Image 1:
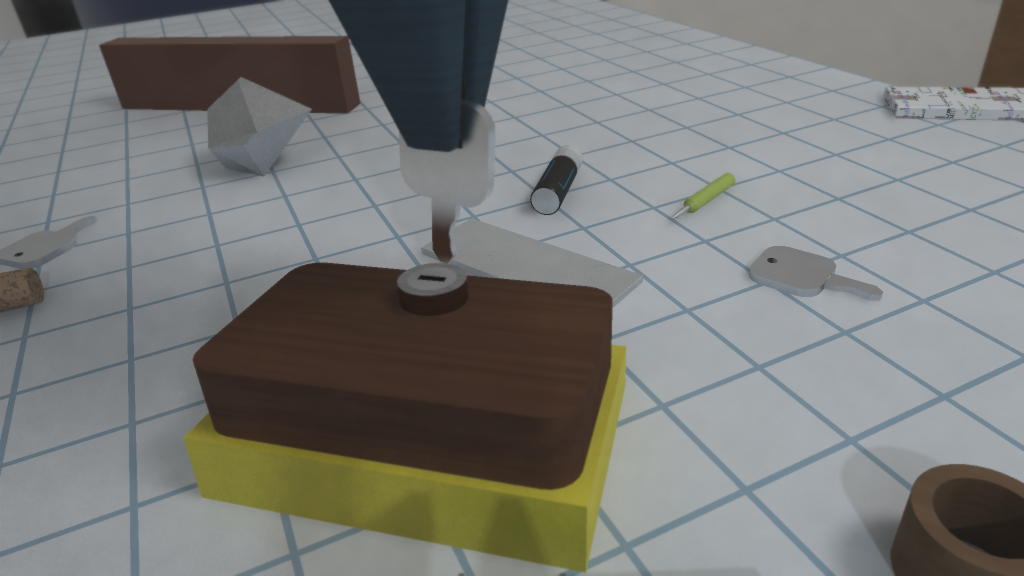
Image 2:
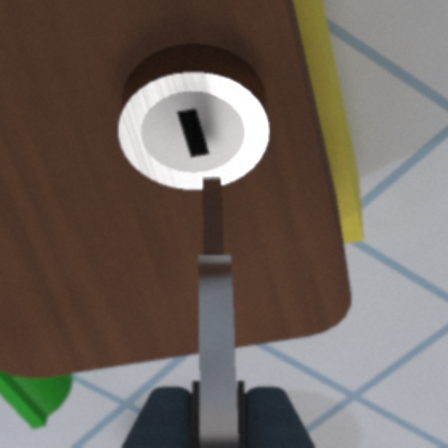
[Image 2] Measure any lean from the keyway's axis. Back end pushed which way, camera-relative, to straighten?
Toward the camera.
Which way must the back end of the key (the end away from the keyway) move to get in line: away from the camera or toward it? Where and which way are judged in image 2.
Toward it
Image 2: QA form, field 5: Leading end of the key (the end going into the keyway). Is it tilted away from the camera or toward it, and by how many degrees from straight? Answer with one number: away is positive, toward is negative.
-5°
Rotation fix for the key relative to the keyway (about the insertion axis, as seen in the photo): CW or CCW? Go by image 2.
CCW
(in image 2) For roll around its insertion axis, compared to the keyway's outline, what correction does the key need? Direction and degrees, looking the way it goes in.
Counterclockwise 13°
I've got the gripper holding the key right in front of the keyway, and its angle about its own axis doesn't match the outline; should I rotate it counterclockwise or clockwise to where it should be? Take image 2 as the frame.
Rotate it 13° counterclockwise.
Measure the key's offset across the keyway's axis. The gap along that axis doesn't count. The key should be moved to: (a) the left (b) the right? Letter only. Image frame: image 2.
a
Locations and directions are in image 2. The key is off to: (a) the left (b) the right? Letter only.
b
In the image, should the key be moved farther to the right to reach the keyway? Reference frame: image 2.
No
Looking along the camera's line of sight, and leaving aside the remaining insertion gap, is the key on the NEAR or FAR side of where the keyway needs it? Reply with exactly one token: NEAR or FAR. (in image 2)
FAR
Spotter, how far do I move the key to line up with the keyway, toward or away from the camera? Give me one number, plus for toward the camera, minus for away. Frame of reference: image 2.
+3.8 mm
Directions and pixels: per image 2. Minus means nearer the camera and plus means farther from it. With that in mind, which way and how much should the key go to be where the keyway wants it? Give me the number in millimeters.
-3.8 mm
